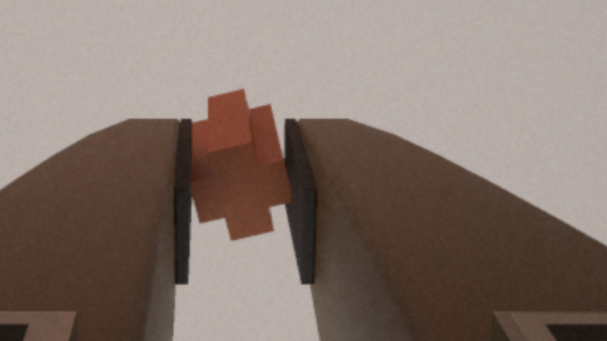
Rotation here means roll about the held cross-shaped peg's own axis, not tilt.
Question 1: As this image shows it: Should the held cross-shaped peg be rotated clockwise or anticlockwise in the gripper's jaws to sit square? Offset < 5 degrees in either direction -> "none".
Clockwise

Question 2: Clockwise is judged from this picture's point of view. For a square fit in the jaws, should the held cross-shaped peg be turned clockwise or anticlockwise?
Clockwise

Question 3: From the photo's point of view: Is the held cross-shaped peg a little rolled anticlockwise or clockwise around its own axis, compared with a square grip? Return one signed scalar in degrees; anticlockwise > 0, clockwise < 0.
14

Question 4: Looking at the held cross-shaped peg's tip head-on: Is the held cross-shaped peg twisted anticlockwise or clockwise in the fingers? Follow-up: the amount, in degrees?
Clockwise, 14 degrees
